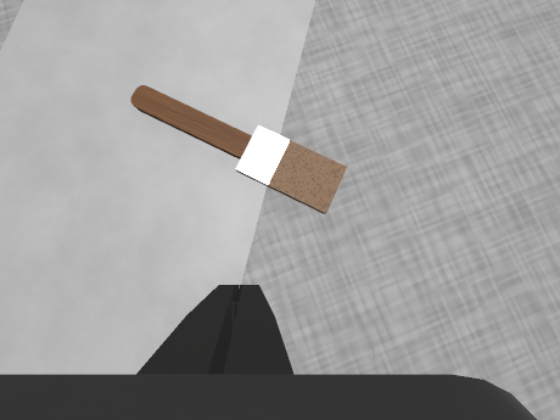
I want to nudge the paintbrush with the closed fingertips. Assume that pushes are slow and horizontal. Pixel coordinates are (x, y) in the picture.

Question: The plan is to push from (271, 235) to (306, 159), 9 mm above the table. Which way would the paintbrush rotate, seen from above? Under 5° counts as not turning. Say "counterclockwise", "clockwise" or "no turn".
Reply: counterclockwise
